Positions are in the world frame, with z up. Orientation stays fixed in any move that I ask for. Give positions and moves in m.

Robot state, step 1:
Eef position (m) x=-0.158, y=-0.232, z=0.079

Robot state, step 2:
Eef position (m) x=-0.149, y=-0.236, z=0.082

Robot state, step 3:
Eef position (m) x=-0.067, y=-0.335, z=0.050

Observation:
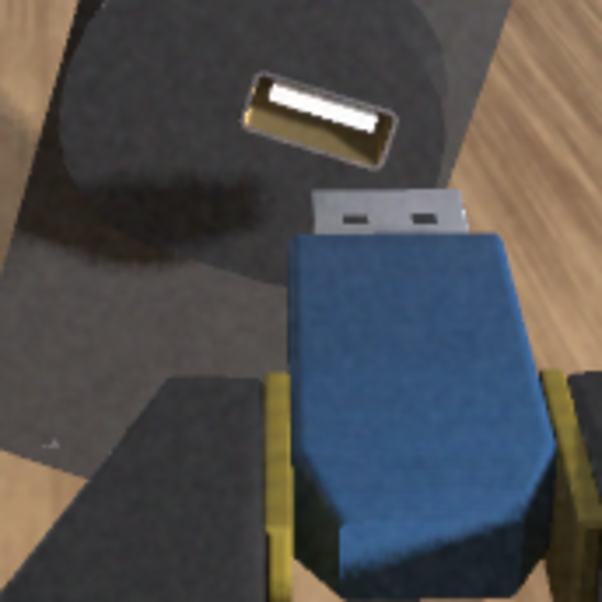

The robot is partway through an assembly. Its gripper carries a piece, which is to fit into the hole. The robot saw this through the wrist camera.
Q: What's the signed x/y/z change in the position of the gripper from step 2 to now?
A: x=0.082, y=-0.099, z=-0.032
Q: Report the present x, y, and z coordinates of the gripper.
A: x=-0.067, y=-0.335, z=0.050
